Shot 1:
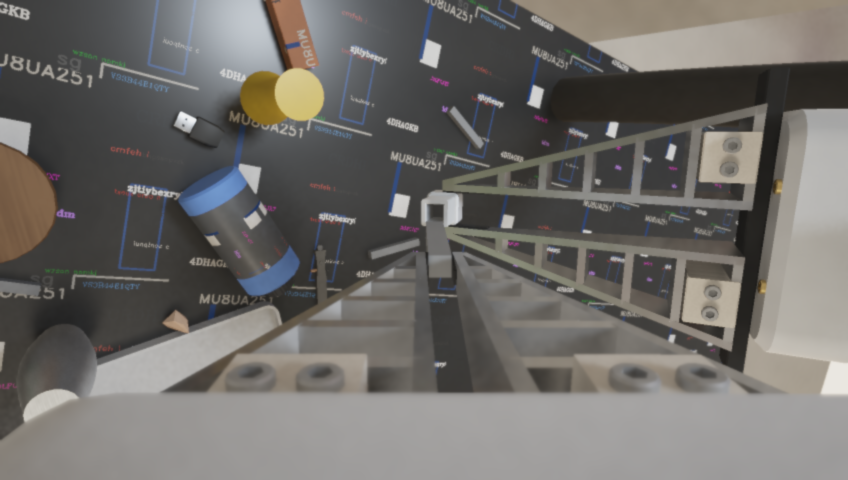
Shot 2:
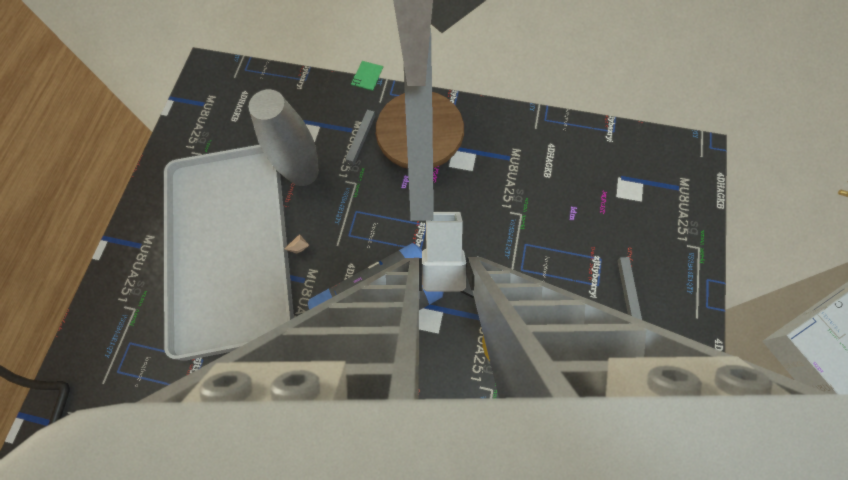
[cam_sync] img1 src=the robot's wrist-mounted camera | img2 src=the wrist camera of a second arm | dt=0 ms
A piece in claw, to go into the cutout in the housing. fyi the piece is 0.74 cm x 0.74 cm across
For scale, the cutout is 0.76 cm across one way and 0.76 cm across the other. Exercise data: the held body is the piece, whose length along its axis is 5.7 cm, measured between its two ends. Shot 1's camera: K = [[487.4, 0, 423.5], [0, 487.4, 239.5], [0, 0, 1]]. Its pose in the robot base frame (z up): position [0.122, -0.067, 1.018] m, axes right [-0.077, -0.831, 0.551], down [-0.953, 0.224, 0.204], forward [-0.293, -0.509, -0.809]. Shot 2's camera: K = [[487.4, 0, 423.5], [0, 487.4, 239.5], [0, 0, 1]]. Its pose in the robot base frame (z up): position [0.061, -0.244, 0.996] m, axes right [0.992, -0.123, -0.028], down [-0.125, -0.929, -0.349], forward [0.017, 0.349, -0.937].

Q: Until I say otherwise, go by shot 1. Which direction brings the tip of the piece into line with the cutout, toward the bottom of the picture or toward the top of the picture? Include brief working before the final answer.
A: Tip at [434, 229], cutout at [434, 213]
Gap along the axis ≈ 1.2 mm
Pushed straight in, it lands at [435, 229]
Its miss has a component of 16.1 px toward the bottom of the picture
Scale that way ≈ 2.26 px/mm
Offset = 16.1 / 2.26 = 7.1 mm
Final answer: Up
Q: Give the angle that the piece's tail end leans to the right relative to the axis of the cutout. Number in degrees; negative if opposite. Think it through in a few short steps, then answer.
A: Tip at [434, 229]
50 mm back along its center line: [439, 260]
If it were straight, that would be at [395, 257]
The difference has a component of 41.5 px to the right
At about 2.85 px/mm, that's 41.5 / 2.85 = 14.6 mm
Its tail end leans asin(14.6 / 50) = 17° that way, so its tip points to the left
Final answer: +17
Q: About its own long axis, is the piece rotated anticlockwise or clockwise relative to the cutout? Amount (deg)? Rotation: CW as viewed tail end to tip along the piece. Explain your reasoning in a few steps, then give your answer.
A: Across its tip, its midline runs from [425, 229] to [442, 229]
Matched to the cutout, that would run from [425, 229] to [442, 229]
So it's rolled about 0°
Final answer: 0 degrees
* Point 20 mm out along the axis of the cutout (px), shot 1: [421, 221]
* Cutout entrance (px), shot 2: [443, 217]
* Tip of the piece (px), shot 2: [422, 214]
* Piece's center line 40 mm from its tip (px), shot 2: [418, 95]
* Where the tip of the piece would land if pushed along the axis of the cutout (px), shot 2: [422, 217]
